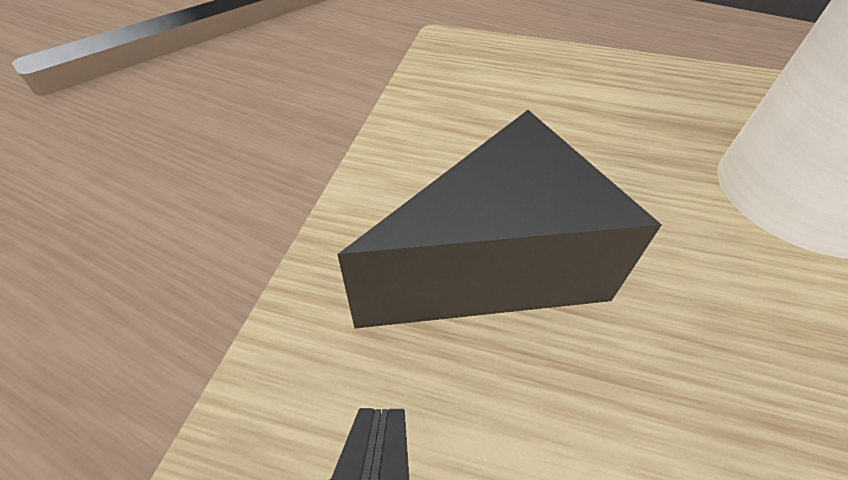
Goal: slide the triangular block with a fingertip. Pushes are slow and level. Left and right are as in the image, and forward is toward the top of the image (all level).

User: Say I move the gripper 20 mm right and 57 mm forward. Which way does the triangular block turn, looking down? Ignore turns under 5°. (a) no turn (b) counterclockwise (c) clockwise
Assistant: c

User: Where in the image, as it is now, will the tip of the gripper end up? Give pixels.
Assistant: (448, 262)

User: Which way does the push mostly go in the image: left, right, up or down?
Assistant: up

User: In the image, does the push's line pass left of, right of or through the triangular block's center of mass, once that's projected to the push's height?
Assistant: Left of it
